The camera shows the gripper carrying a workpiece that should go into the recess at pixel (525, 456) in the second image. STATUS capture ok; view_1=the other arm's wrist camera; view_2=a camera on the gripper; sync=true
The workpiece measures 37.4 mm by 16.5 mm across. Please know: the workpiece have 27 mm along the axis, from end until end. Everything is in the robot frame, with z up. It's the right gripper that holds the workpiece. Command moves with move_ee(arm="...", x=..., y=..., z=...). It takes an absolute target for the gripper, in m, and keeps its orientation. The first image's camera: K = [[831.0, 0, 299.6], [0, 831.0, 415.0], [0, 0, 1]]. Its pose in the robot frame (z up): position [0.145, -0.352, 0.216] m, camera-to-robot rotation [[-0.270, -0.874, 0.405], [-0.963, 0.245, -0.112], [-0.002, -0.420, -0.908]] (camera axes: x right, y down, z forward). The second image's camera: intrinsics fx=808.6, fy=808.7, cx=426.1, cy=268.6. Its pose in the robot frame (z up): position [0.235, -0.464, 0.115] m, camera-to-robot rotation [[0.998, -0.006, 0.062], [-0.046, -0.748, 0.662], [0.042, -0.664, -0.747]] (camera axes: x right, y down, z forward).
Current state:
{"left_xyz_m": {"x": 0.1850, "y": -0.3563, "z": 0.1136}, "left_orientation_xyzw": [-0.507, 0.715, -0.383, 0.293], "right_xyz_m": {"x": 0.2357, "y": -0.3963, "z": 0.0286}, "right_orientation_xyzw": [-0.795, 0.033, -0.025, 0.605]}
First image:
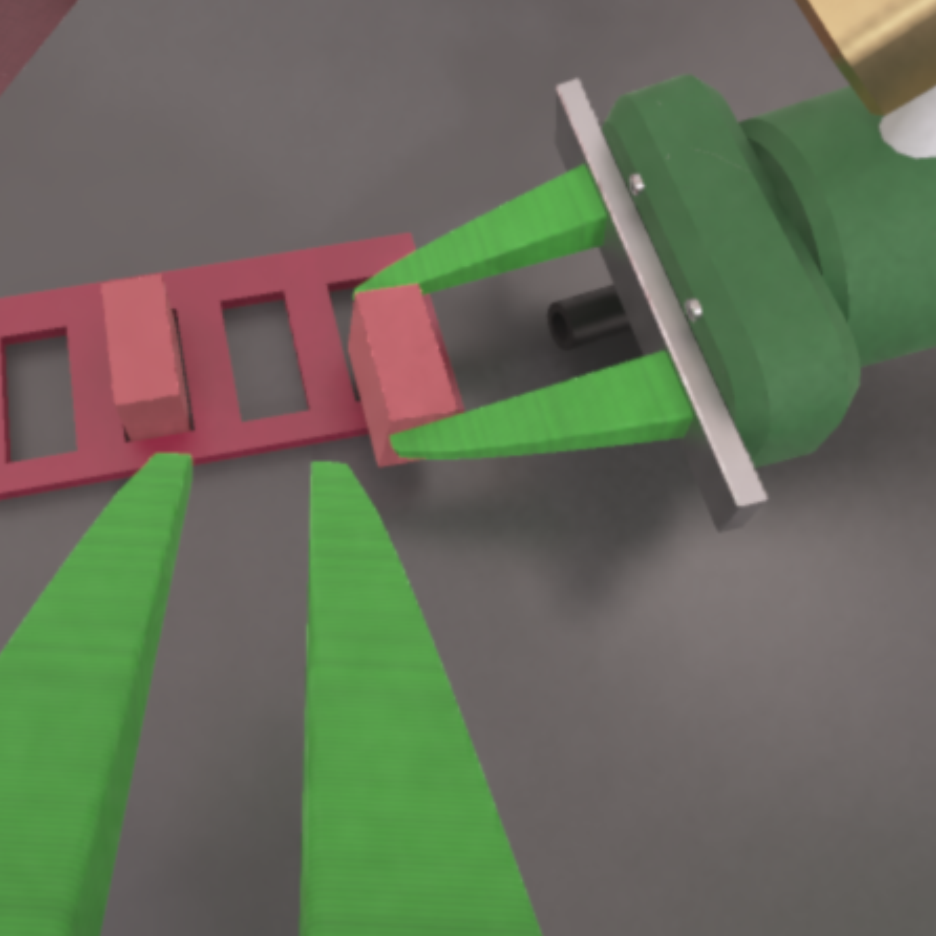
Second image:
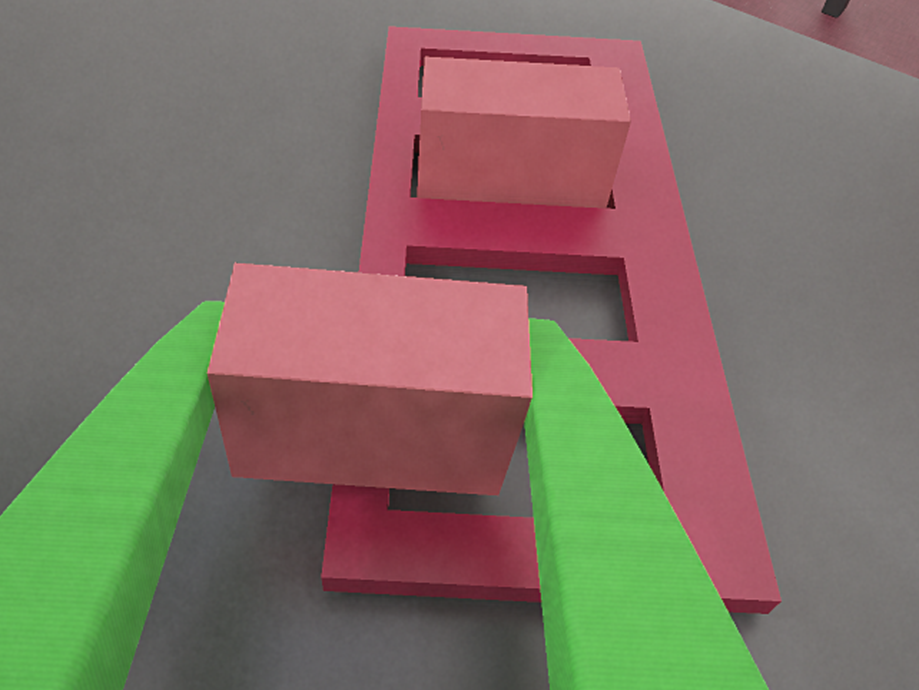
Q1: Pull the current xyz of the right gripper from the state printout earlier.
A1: {"x": 0.2357, "y": -0.3963, "z": 0.0286}

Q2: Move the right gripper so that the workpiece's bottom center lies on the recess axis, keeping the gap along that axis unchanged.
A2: move_ee(arm="right", x=0.2588, y=-0.3985, z=0.0286)

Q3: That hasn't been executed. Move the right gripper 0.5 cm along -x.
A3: move_ee(arm="right", x=0.2307, y=-0.3963, z=0.0286)
